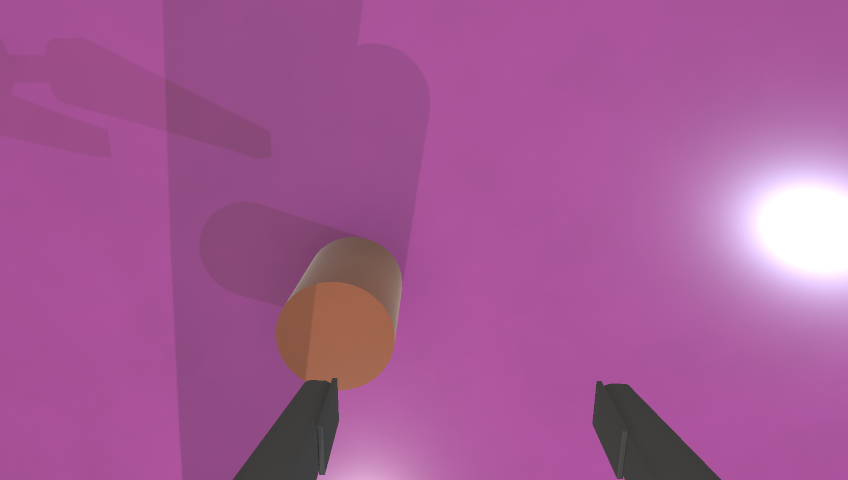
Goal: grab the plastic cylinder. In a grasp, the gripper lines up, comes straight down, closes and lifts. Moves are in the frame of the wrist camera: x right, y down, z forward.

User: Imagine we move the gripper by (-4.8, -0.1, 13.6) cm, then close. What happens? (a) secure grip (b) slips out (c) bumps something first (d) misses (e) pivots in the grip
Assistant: a

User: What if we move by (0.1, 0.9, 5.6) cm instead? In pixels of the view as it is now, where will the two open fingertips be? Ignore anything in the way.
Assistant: (364, 383) and (552, 385)

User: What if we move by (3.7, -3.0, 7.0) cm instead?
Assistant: (459, 271) and (635, 273)
